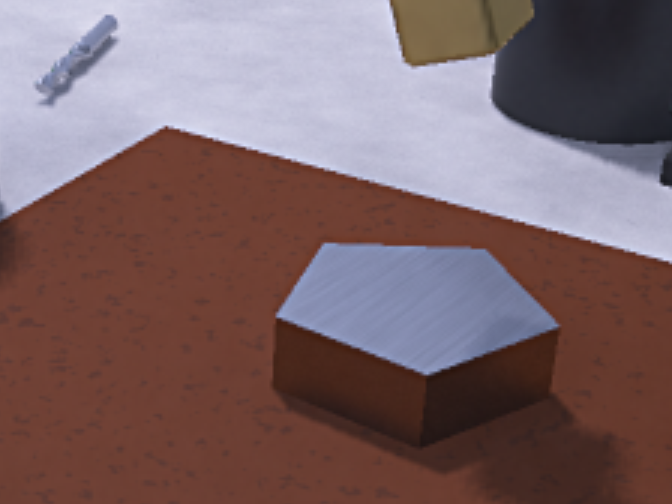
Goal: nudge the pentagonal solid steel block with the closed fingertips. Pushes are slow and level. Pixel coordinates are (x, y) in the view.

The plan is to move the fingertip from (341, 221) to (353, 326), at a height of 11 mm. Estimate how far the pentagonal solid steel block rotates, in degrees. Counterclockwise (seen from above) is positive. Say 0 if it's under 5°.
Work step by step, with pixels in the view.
In the view, it goes mostly down.
The center of mass is at (409, 334).
The push's line passes left of the center of mass.
Pushing down, left of the center of mass, turns it counterclockwise.
Answer: 28
